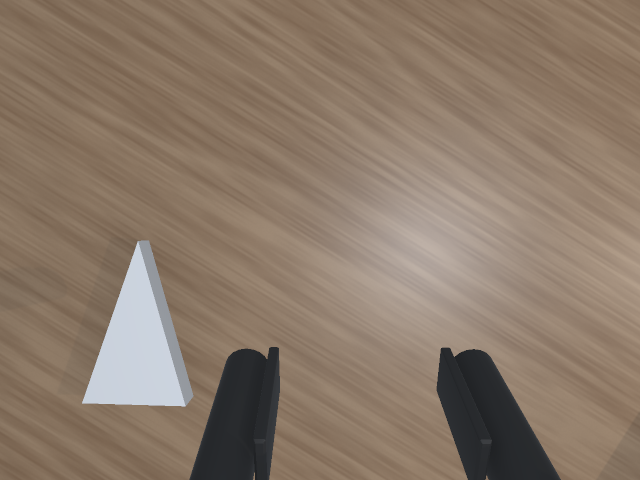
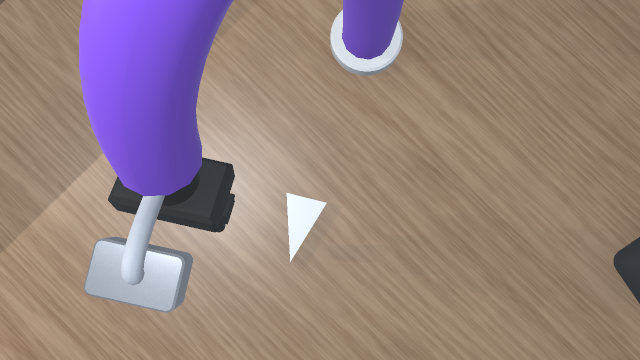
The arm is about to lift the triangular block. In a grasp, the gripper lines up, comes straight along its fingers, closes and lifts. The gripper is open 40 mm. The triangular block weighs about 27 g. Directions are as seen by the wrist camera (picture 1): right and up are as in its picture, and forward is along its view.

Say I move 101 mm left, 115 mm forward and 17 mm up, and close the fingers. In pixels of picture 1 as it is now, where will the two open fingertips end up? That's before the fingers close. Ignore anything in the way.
(94, 271) and (175, 271)

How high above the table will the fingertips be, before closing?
11 mm

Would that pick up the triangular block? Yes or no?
Yes
